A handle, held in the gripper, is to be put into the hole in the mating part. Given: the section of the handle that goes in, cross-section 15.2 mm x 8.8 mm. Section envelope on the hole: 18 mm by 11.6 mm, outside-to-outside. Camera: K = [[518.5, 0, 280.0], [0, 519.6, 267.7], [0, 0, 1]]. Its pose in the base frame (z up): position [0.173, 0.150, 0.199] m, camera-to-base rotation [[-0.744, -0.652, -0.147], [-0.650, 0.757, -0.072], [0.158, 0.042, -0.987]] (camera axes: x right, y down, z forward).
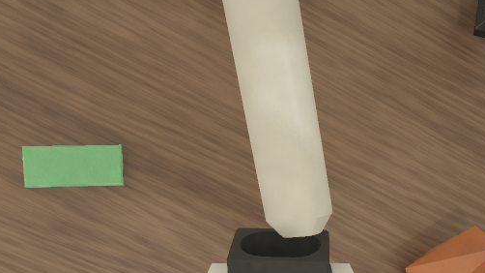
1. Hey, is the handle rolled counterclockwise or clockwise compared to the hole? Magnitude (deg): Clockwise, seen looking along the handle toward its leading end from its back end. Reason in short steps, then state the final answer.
Across its leading end, its midline runs from x=283, y=235 to x=320, y=232
Matched to the hole, that would run from x=281, y=237 to x=322, y=230
So it's rolled about 21° clockwise
Answer: Clockwise, 21°
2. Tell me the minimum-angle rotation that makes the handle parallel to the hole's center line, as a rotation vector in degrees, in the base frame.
[-9, -15, -6]
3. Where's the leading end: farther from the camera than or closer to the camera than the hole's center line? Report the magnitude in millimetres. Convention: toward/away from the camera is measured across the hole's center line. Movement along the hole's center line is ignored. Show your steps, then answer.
Leading end at x=301, y=233, hole at x=280, y=243
Gap along the axis ≈ 2.7 mm
Pushed straight in, it lands at x=301, y=244
Its miss has a component of 0.7 px closer to the camera
Scale that way ≈ 2.17 px/mm
Offset = 0.7 / 2.17 = 0.3 mm
Answer: Closer, 0.3 mm
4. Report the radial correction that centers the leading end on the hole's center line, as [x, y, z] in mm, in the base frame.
[3.6, 3.0, -1.1]
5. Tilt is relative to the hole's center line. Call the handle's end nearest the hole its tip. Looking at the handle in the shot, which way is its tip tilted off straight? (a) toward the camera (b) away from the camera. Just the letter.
a
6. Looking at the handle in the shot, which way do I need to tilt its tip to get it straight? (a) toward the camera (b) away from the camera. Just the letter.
b
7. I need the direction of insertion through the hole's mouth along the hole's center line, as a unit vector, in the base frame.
[-0.64, 0.60, -0.48]
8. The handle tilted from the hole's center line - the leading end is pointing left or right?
Right
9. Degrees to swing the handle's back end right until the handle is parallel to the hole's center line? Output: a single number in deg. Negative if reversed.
+10
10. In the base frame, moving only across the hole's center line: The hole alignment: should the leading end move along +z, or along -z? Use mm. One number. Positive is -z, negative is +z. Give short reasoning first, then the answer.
Move right ≈ -4.8 mm, along [-0.74, -0.65, 0.18]
Move farther from the camera ≈ 0.3 mm, along [0.20, -0.47, -0.86]
z: -4.8 × 0.18 + 0.3 × -0.86 = -1.1 mm
Answer: +1.1
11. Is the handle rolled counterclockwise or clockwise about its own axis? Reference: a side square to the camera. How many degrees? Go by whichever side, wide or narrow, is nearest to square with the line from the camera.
Clockwise, 27°
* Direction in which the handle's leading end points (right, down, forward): [0.18, 0.95, 0.27]
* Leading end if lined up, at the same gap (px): x=279, y=233
